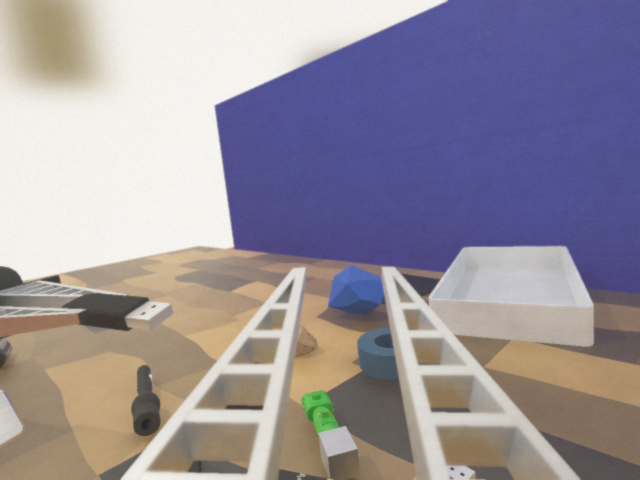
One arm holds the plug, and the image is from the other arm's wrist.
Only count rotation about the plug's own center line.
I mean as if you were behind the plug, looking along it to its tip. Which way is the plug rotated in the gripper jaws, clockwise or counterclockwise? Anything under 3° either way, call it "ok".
Clockwise
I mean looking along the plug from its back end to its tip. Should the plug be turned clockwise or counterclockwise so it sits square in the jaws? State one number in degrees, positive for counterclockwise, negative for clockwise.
+11
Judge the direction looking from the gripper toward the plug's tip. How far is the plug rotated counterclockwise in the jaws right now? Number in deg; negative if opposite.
-11
